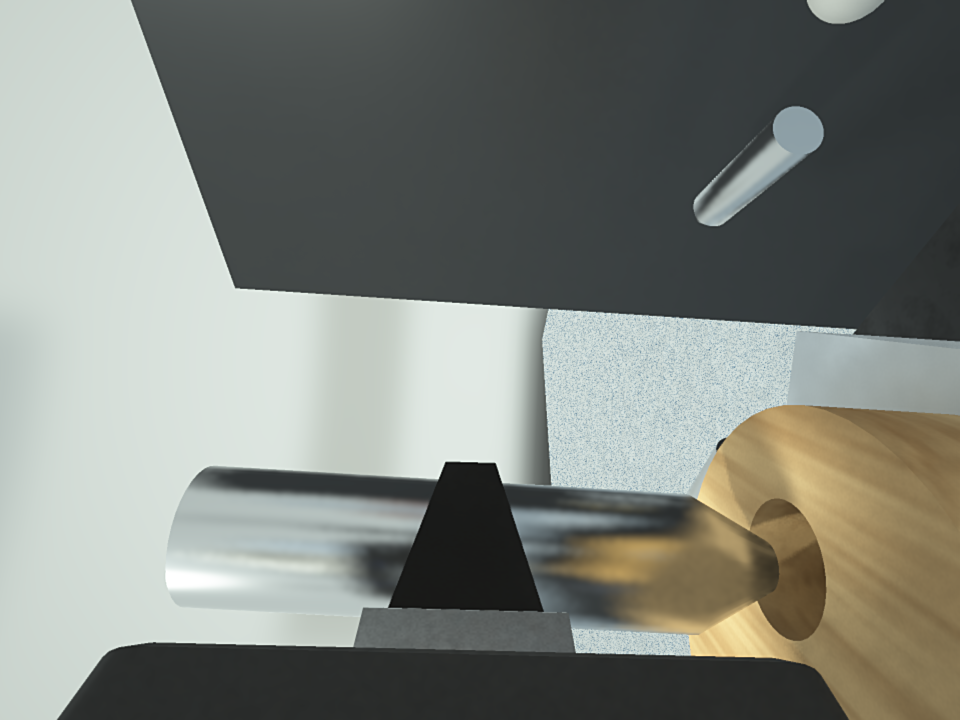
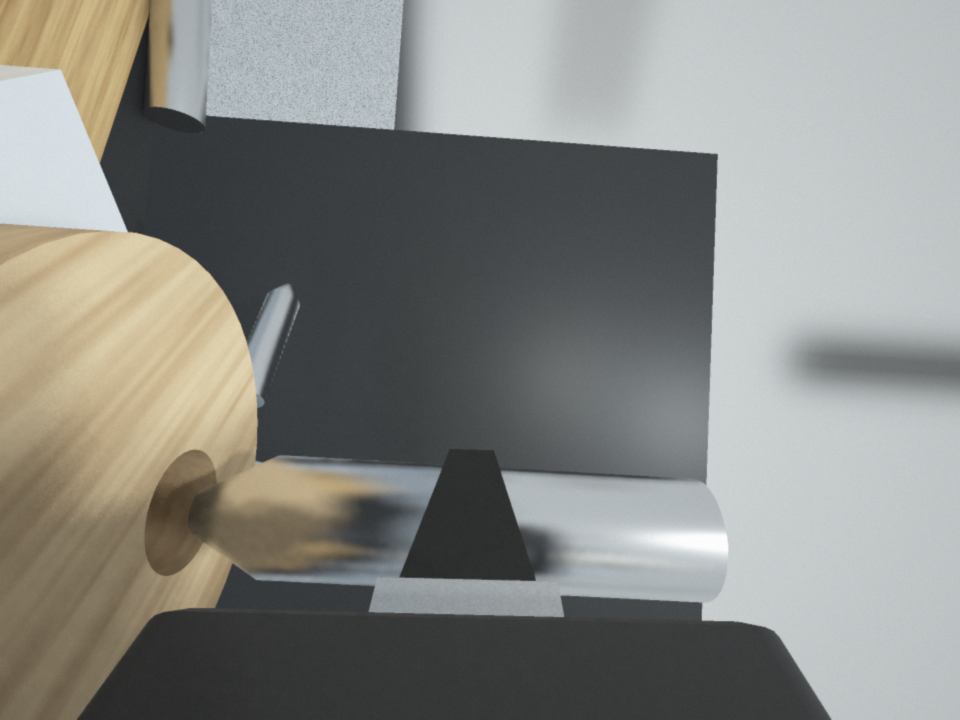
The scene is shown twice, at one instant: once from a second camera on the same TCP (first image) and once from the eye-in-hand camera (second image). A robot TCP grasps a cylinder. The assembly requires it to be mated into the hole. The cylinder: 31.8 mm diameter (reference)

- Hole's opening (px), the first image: [782, 566]
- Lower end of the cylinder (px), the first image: [764, 565]
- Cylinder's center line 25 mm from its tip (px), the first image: [662, 560]
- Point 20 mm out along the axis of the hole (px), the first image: [700, 562]
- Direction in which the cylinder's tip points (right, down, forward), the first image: [1.00, 0.06, 0.02]
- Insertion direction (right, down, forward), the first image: [1.00, 0.06, 0.02]
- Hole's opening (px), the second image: [185, 510]
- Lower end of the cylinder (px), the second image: [201, 511]
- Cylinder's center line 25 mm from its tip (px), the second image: [295, 516]
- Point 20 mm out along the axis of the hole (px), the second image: [260, 514]
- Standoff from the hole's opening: 4.3 mm
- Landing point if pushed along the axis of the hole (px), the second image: [185, 510]
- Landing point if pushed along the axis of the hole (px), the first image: [782, 566]

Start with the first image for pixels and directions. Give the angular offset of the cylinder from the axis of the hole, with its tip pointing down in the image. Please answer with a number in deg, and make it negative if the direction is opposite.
0.1

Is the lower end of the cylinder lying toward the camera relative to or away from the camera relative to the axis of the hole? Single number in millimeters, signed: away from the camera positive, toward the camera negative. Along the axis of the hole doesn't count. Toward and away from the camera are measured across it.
-0.1

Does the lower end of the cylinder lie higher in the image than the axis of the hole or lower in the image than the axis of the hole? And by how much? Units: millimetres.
0.1 mm lower
